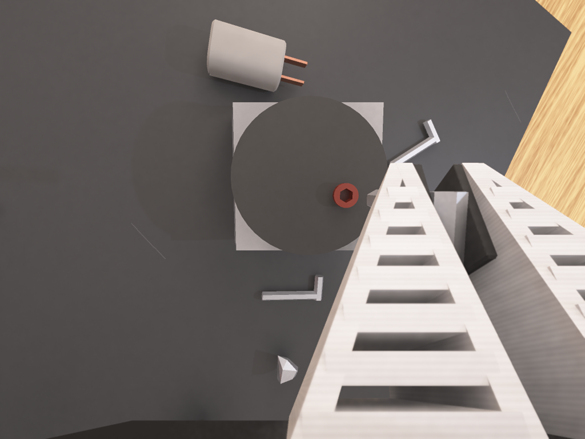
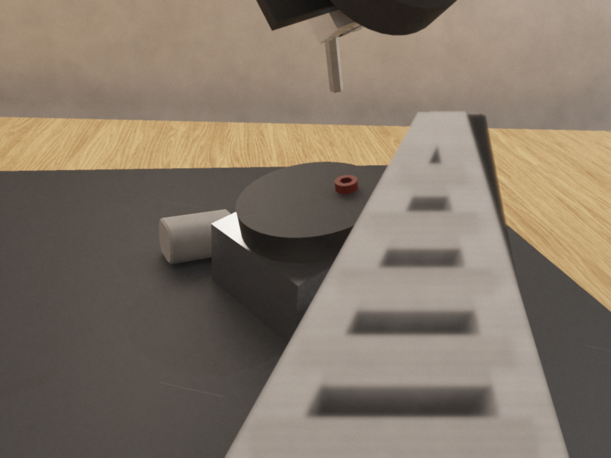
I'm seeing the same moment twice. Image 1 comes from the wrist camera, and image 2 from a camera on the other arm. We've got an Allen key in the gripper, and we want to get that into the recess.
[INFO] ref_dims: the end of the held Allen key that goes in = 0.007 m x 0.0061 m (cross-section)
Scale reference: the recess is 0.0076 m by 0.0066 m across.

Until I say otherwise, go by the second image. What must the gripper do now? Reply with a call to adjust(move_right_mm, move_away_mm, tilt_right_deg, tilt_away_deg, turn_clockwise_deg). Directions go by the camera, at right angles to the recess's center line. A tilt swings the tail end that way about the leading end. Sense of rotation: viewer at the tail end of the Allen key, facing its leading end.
adjust(0.0, -0.2, 0, 0, 0)
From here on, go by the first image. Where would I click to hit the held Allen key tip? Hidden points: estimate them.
(375, 199)
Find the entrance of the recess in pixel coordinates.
(346, 195)
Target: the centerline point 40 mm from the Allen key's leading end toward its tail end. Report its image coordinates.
(432, 208)
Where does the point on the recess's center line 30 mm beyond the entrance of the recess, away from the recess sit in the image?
(359, 197)
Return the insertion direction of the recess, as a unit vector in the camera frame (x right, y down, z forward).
[0.00, -0.11, 0.99]
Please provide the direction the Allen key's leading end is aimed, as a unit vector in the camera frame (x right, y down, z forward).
[0.00, -0.11, 0.99]
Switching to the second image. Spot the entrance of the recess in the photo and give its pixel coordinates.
(345, 180)
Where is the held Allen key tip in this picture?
(336, 90)
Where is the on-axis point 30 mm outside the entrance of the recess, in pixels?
(340, 130)
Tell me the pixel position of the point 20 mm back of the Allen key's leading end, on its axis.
(332, 52)
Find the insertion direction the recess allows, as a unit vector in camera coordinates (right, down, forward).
[0.12, 0.84, 0.54]
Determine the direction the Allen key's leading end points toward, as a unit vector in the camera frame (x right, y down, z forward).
[0.12, 0.84, 0.54]
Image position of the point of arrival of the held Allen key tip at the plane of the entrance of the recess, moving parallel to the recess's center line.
(345, 180)
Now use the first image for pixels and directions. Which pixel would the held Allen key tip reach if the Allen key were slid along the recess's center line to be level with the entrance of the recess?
(346, 195)
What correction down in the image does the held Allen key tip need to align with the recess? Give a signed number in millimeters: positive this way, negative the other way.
0.2
